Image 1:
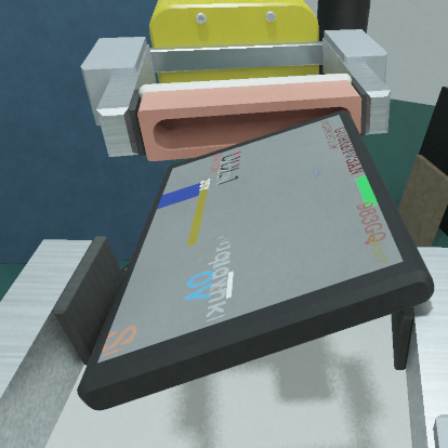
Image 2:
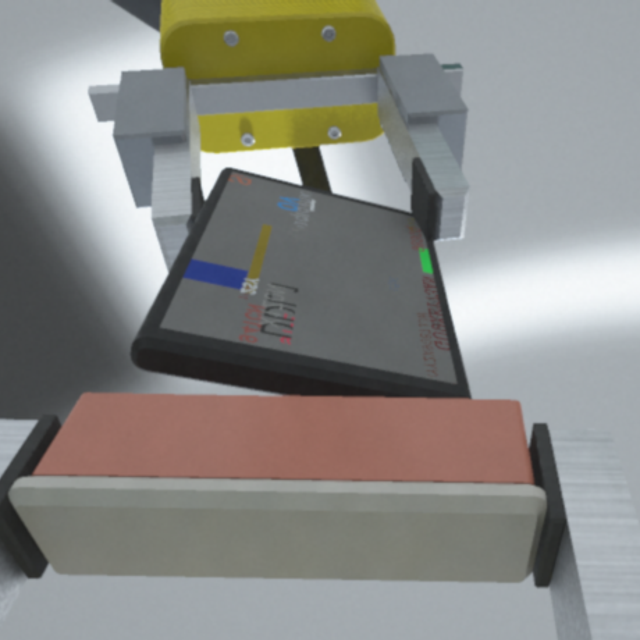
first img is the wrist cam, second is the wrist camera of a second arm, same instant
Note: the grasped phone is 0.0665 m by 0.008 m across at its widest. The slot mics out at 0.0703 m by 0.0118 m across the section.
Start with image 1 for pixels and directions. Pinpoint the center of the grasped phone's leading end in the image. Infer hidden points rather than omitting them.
(260, 146)

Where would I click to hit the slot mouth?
(257, 128)

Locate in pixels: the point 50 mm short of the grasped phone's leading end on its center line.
(260, 217)

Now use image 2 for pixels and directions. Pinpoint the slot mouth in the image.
(305, 434)

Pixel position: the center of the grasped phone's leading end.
(311, 388)

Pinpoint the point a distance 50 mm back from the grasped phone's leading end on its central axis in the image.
(321, 269)

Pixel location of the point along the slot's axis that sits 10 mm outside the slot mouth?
(313, 397)

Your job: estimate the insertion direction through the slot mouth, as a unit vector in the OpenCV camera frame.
[-0.01, 0.64, -0.77]

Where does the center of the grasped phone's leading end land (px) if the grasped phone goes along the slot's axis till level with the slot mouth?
(303, 422)

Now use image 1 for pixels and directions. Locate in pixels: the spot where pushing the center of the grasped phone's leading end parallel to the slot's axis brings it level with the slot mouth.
(258, 135)

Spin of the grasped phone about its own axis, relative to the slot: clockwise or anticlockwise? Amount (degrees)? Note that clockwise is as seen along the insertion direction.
Anticlockwise, 16.1°

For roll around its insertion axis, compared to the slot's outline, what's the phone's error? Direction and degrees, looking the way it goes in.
Counterclockwise 16.1°

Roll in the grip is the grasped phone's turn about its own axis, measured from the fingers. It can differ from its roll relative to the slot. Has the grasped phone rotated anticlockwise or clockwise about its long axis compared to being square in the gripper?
Anticlockwise

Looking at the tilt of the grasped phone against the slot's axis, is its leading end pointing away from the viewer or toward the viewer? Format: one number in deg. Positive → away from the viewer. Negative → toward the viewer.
5.1

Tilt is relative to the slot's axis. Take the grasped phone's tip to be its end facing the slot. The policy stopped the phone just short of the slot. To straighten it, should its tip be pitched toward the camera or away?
Its tip should be pitched toward the camera.

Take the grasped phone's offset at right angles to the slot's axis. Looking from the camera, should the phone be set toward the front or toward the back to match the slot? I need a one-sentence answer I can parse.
It should be set toward the front.

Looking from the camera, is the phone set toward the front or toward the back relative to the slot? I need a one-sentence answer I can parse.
It is set toward the back.

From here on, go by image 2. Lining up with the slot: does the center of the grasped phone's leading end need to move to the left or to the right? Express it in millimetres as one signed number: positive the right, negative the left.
0.7
